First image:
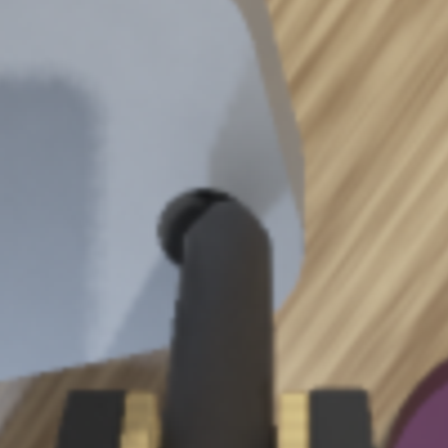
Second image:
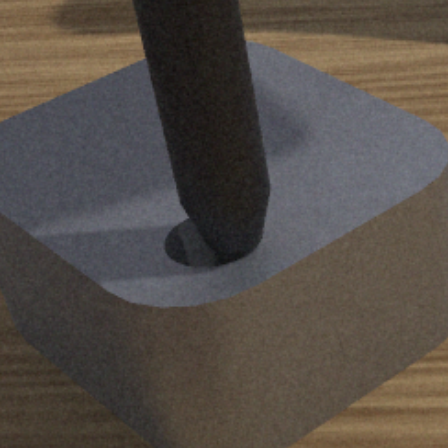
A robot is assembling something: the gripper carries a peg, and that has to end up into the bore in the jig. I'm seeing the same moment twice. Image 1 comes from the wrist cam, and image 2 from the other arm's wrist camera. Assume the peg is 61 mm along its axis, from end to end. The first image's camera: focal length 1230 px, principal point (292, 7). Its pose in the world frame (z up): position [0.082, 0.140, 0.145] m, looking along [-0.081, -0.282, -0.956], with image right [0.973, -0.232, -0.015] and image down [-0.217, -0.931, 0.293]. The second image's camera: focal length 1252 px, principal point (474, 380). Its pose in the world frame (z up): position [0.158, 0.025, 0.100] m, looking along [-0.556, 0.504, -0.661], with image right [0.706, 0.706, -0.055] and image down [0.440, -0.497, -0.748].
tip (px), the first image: (228, 225)
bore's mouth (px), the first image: (205, 232)
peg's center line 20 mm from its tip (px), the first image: (223, 324)
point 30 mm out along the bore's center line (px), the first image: (177, 394)
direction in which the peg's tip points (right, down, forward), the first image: [-0.03, -0.29, 0.96]
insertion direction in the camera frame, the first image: [0.01, -0.29, 0.96]
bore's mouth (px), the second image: (213, 238)
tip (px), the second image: (234, 236)
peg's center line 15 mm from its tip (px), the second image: (209, 113)
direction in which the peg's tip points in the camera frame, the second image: [0.03, 0.73, 0.69]
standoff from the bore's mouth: 1.2 mm
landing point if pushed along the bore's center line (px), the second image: (236, 245)
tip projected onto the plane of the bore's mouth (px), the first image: (229, 220)
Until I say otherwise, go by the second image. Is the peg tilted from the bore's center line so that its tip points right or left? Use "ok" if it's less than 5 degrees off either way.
ok
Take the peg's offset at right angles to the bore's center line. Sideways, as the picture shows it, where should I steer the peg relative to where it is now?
Further left
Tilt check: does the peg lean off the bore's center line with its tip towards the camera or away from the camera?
away
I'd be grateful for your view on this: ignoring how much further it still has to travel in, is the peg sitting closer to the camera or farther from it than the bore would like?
closer
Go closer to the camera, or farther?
Farther.
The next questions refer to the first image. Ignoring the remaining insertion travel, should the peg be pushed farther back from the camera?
Yes.
